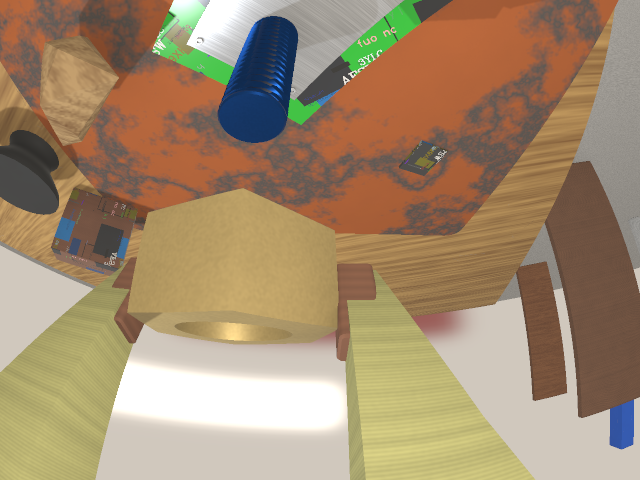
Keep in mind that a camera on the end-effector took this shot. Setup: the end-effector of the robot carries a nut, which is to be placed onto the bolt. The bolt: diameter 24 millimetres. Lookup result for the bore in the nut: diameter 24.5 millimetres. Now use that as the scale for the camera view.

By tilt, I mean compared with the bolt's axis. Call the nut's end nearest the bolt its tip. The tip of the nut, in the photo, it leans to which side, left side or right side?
left

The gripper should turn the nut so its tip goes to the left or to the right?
So the tip goes to the right.

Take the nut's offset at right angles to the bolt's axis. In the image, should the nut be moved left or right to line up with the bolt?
Left

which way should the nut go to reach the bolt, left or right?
left

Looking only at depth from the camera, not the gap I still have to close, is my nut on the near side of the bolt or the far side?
It's on the near side.
